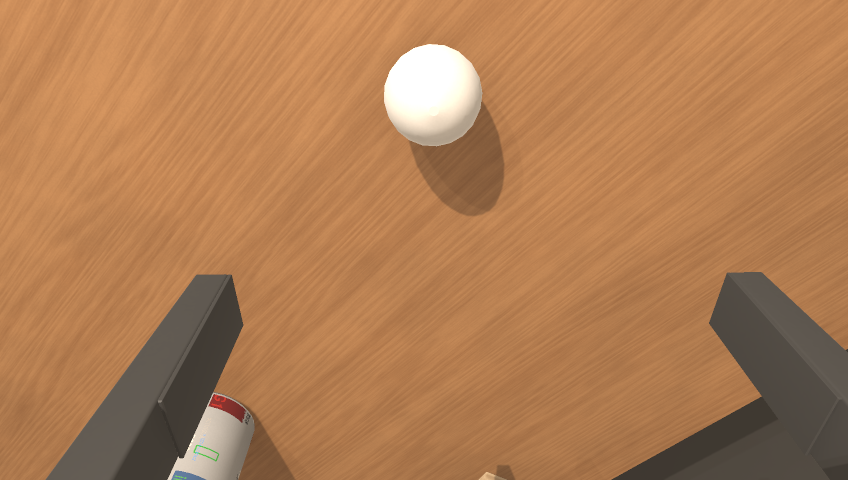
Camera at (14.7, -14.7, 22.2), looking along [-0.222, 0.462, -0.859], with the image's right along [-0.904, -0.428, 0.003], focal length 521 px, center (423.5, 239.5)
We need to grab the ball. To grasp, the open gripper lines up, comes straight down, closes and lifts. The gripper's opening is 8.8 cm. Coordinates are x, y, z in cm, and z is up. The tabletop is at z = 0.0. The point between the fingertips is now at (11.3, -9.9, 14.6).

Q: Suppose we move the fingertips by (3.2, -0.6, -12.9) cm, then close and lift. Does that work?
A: No

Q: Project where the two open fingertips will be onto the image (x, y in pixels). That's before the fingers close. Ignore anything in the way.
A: (261, 50) and (494, 50)

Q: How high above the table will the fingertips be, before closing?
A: 1.7 cm

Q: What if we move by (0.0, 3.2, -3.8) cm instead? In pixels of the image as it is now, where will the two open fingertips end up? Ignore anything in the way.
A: (249, 300) and (570, 299)

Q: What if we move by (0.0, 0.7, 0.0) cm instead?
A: (228, 326) and (692, 324)

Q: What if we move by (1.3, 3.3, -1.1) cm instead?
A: (155, 358) and (546, 356)

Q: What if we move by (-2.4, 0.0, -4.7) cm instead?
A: (376, 224) and (701, 223)
